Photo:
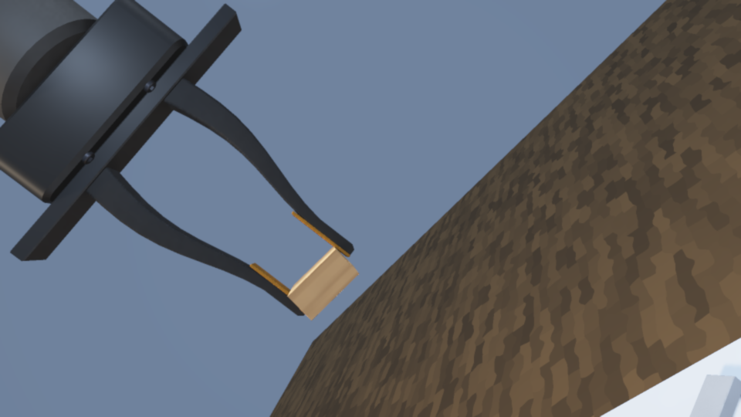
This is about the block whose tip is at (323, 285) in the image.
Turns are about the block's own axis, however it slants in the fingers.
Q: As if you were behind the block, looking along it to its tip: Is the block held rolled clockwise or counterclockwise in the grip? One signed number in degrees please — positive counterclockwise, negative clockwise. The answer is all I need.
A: 8
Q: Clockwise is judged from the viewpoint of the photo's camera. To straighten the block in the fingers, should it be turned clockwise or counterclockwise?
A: counterclockwise
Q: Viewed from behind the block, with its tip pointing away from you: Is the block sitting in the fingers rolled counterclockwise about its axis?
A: yes
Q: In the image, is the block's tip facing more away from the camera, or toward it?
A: toward
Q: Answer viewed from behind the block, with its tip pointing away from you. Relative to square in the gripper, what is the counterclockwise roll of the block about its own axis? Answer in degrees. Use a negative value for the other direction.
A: 8
